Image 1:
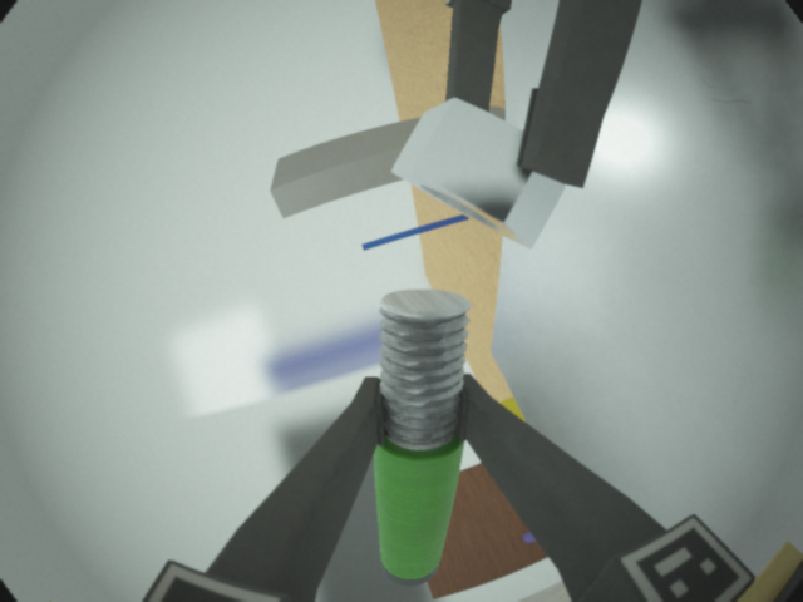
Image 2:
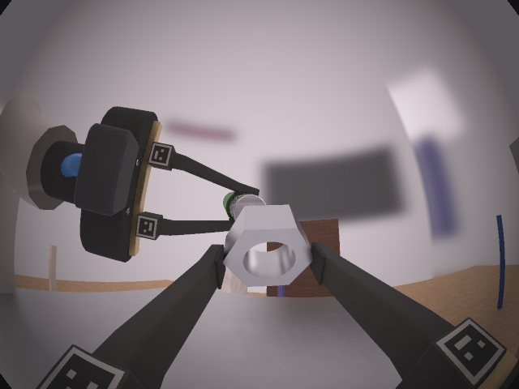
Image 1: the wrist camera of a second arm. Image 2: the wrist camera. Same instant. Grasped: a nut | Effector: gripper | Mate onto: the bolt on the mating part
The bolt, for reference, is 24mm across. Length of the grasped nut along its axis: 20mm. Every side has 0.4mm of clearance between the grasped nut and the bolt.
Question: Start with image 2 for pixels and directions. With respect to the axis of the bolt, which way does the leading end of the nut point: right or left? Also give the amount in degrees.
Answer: 8 degrees right
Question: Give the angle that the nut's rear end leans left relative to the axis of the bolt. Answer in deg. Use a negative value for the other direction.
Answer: +8
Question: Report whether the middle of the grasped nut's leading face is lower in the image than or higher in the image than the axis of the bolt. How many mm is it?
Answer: 10.7 mm lower
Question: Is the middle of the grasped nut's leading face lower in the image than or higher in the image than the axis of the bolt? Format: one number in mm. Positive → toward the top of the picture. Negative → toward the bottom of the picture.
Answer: -10.7
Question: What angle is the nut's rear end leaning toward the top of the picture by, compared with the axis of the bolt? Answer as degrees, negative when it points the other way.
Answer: -26
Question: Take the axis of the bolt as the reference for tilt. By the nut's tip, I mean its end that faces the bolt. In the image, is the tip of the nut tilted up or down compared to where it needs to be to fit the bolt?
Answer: up
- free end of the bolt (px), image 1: [425, 298]
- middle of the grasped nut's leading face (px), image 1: [460, 207]
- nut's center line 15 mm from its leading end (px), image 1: [486, 161]
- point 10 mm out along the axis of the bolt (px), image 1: [426, 259]
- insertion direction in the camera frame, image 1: [-0.01, 0.96, 0.27]
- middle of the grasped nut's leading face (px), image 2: [266, 235]
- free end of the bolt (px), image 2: [250, 212]
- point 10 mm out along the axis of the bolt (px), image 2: [253, 213]
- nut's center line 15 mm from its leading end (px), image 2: [268, 253]
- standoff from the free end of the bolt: 23.6 mm
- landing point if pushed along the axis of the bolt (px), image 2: [257, 228]
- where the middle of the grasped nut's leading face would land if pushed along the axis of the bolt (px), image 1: [457, 292]
